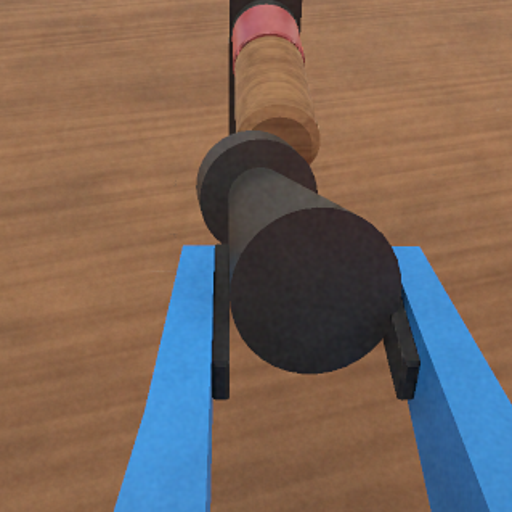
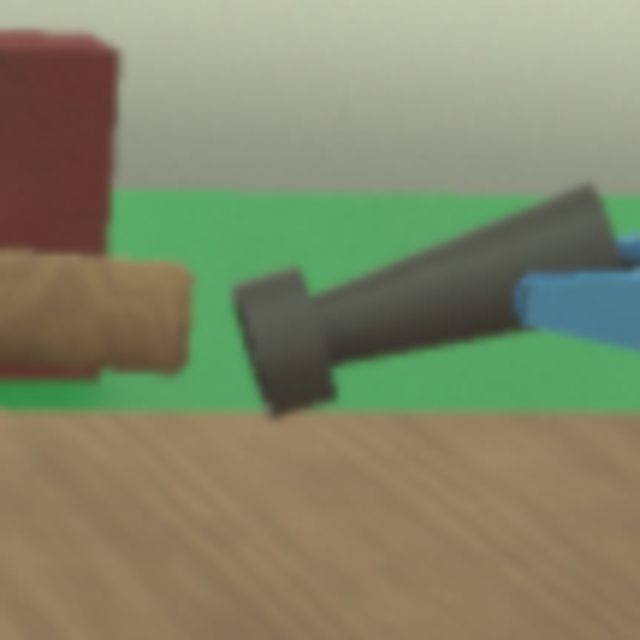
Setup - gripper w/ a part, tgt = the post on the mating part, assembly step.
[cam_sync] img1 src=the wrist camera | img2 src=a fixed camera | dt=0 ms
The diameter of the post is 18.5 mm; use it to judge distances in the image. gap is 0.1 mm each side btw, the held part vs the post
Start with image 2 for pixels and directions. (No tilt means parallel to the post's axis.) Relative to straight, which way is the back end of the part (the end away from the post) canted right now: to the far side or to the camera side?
Far side

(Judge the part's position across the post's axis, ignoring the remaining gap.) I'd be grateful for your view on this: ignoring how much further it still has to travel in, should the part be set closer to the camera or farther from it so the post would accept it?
farther

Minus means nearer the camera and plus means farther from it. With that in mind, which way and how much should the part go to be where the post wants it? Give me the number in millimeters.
+5 mm

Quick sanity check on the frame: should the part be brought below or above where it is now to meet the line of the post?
Above

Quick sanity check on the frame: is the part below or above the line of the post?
Below

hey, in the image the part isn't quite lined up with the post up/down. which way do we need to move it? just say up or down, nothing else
up

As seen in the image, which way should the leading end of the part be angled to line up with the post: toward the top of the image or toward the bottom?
top

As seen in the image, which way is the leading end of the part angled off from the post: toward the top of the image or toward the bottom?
bottom

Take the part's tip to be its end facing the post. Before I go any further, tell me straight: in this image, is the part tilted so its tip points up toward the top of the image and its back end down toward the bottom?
No
